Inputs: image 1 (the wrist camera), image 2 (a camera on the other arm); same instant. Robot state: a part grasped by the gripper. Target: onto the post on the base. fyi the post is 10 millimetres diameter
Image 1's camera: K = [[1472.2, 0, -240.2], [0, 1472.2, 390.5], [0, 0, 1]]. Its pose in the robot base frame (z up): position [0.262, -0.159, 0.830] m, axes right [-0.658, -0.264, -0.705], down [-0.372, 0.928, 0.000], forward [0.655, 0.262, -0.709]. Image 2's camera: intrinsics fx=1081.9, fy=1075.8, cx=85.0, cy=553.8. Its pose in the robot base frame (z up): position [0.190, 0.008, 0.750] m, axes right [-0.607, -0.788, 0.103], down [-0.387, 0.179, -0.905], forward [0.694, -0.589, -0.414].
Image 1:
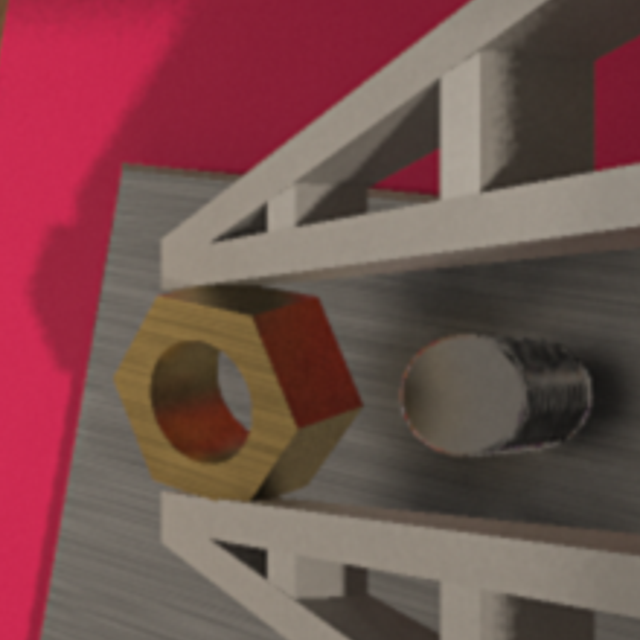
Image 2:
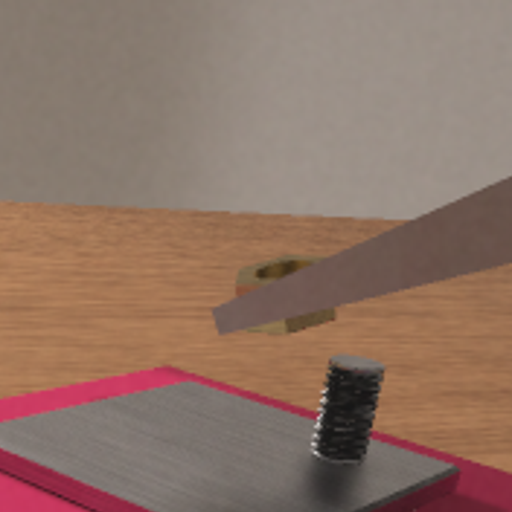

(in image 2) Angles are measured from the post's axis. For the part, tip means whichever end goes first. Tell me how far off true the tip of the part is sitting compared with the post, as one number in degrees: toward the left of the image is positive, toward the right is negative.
-16°

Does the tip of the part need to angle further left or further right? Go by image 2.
Further left

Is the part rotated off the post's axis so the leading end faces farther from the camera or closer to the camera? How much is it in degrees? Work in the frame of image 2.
farther, 8°

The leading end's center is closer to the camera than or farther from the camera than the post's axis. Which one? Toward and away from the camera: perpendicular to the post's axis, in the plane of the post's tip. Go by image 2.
farther

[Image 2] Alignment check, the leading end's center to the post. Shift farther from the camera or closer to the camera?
closer

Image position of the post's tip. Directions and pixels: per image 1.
(460, 395)

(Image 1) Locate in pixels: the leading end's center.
(267, 380)

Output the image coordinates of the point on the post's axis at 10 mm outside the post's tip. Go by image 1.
(410, 395)

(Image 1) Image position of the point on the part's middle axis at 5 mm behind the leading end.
(228, 393)

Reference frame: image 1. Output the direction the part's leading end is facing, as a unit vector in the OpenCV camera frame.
[0.83, -0.21, 0.52]

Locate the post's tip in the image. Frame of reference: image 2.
(357, 361)

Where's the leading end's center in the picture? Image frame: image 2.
(289, 317)

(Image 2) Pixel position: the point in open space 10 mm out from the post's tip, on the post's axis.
(369, 303)

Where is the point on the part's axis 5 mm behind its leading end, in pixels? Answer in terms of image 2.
(286, 289)

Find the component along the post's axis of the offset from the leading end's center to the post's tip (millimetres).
4.7 mm

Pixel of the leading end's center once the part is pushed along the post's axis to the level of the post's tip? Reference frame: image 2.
(284, 343)

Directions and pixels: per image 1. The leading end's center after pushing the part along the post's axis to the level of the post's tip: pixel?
(292, 380)
